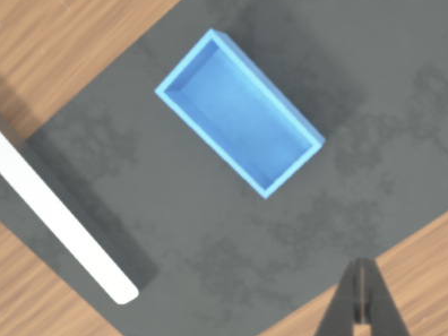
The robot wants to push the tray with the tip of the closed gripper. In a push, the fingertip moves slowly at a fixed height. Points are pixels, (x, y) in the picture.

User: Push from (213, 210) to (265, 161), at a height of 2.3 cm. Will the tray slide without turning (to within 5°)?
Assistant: No
